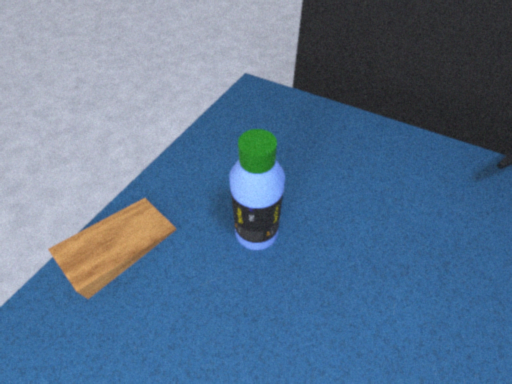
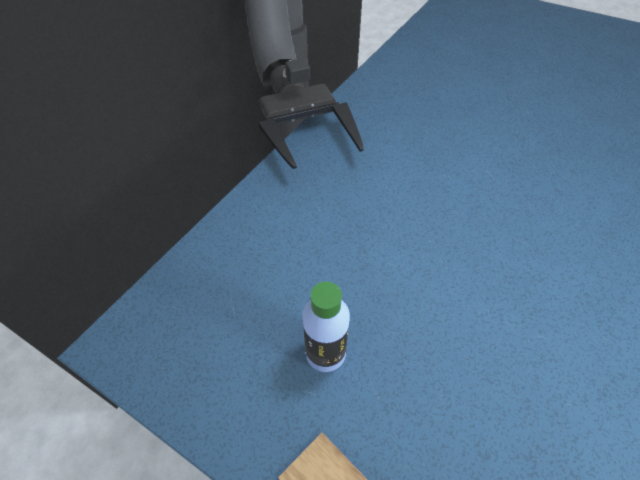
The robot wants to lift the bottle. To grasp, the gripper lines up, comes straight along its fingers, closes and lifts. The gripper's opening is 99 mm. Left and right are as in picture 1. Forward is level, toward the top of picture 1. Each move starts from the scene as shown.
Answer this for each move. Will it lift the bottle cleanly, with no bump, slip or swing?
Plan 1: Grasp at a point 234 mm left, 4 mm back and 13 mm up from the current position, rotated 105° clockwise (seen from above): No
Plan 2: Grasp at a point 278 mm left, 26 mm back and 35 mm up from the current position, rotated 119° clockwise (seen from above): No
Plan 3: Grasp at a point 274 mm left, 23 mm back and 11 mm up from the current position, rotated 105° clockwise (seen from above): No
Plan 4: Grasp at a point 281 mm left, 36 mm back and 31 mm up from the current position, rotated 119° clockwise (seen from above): No
